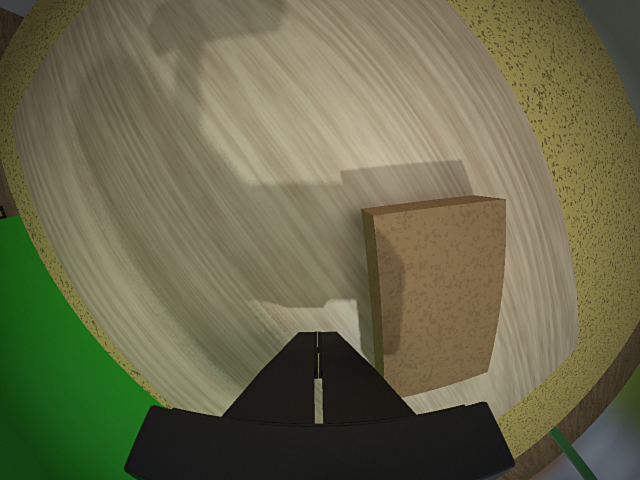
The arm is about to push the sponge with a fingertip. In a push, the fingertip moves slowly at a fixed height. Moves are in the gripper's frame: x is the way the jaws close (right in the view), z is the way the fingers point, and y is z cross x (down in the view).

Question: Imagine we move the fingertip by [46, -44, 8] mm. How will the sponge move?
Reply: It slides, and turns clockwise by about 30° (seen from above).
